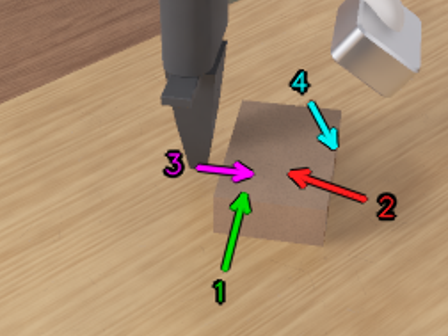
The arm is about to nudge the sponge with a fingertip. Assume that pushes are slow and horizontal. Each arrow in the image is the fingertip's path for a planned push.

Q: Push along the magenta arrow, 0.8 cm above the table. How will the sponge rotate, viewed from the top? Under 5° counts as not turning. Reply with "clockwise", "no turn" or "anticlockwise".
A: no turn

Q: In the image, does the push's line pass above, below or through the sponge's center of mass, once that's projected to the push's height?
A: Through it

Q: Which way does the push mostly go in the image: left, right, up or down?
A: right

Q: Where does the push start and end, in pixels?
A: From (198, 167) to (249, 173)
